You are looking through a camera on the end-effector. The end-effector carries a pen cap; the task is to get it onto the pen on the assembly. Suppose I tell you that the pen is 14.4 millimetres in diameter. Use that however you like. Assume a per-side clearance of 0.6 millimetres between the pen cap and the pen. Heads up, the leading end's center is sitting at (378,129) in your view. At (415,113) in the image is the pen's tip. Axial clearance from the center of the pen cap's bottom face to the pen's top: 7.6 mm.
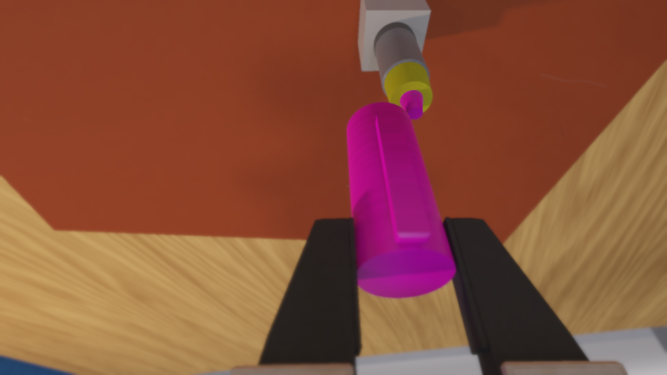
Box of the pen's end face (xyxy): [408, 107, 422, 119]
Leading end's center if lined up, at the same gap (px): (420,129)
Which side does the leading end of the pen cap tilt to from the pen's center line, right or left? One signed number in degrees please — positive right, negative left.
-1
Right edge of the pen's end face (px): (422,111)
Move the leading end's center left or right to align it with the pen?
Right
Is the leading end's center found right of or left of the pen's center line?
Left
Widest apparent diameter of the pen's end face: 15 px
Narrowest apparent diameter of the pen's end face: 11 px
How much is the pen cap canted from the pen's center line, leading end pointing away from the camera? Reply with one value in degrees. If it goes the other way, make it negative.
2
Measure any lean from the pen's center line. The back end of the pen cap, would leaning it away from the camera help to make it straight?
Yes
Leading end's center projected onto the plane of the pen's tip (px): (376,113)
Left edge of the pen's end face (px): (408,115)
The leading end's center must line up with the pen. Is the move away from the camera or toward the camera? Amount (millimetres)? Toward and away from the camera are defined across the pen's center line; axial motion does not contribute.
Away, 3.7 mm
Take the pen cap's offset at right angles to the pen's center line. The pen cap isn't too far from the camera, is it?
No, it isn't.
